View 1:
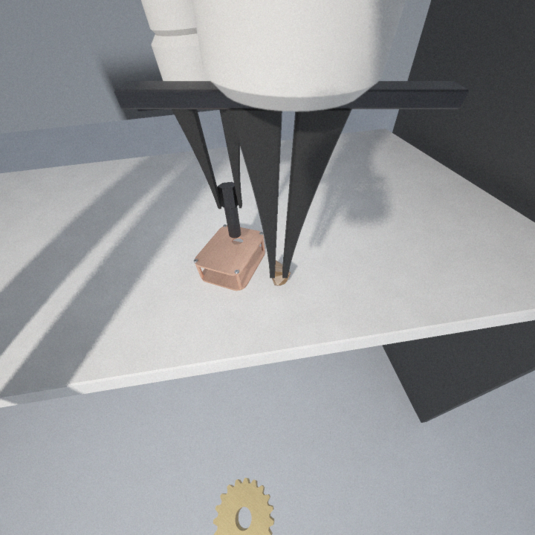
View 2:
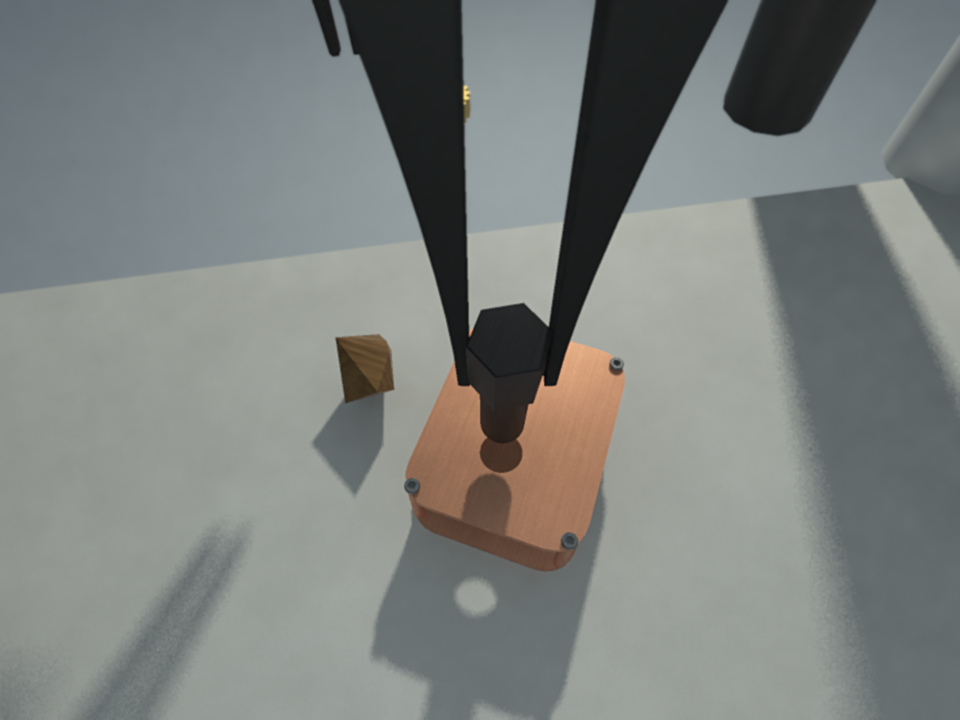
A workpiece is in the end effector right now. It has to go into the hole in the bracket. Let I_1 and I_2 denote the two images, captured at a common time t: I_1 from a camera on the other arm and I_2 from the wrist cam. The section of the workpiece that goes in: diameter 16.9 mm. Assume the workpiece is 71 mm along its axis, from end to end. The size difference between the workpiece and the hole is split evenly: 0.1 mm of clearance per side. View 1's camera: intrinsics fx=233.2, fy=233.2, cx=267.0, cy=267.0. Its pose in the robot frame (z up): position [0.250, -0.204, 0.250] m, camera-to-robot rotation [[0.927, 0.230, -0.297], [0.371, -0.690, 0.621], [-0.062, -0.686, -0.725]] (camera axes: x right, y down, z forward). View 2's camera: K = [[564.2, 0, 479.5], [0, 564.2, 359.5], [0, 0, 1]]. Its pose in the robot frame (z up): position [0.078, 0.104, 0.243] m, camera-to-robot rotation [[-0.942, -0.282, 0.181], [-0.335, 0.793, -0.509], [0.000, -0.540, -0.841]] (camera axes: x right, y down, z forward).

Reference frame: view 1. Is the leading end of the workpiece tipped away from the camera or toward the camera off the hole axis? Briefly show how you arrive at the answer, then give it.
If it were straight, the workpiece would be seen about 52° from end-on
It's seen about 59° from end-on
Its back end leans 59 - 52 = 7° away from the camera, so its leading end points toward the camera
=> toward
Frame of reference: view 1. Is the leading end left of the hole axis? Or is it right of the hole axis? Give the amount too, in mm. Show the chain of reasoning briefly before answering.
Leading end at [235, 235], hole at [237, 240]
Gap along the axis ≈ 13.6 mm
Pushed straight in, it lands at [236, 243]
Its miss has a component of 1.1 px left
Scale that way ≈ 0.7 px/mm
Offset = 1.1 / 0.7 = 1.6 mm
=> left, 1.6 mm
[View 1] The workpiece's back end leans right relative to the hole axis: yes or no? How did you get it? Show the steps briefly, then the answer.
Leading end at [235, 235]
50 mm back along its center line: [229, 201]
If it were straight, that would be at [228, 204]
The difference has a component of 1.5 px right
At about 0.81 px/mm, that's 1.5 / 0.81 = 1.9 mm
Its back end leans asin(1.9 / 50) = 2° that way, so its leading end points left
=> yes
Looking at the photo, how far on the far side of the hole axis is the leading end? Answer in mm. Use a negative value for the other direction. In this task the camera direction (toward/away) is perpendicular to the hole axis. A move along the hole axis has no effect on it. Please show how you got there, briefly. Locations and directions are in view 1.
View 1: leading end at [235, 235], hole at [237, 240]
View 2: leading end at [502, 423], hole at [501, 452]
Let g be the gap along the axis, d the offset away from view 1's camera, and s the offset to the right in view 1
s ≈ -1.6 mm
In view 1 it looks 7.0 mm out along the axis: 0.78 g + 0.63 d = 7.0
In view 2 it looks 10.9 mm out along the axis: 0.4 g - 0.86 d - 0.31 s = 10.9
Solving: g = 13.6 mm, d = -5.8 mm
=> -5.8
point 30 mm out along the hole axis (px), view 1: [234, 223]
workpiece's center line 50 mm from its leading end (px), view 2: [507, 369]
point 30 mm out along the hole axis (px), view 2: [503, 418]
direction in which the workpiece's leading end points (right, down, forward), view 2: [0.00, 0.43, 0.90]
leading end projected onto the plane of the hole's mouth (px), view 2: [501, 438]
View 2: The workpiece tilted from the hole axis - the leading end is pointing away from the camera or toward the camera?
away
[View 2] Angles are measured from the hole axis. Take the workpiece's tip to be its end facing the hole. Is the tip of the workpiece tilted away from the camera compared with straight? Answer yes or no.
yes
